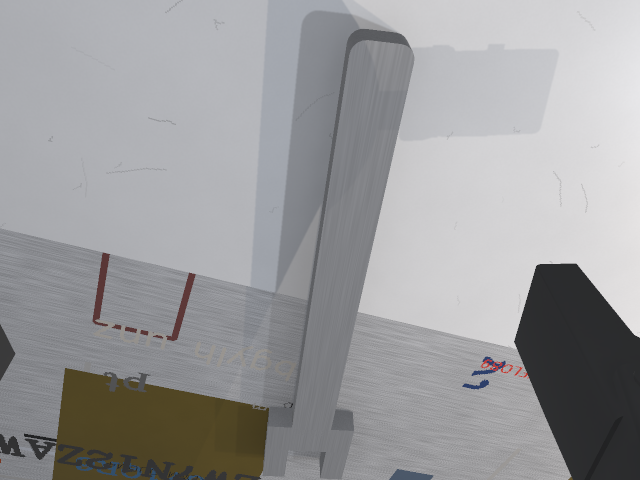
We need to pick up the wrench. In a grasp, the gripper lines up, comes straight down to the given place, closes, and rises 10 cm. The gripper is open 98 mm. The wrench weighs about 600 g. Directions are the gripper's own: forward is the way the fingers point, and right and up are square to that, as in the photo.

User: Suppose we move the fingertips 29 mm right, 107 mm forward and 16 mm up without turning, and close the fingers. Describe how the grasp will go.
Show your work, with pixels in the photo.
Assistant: Open fingertips: (216, 45) and (516, 40)
Their height above the table: 6 mm
Way in: clear.
The fingers overlap it by 6 mm from their tips.
Width at the pads: 21 mm
Once gripped, the pads press on it head-on.
Weight: about 600 g
Center of mass: (327, 334), 135 mm horizontally from the middle of where it's gripped
That's more twist than the pads can resist.
Answer: It swings in the fingers, since they grip too far from its center of mass.
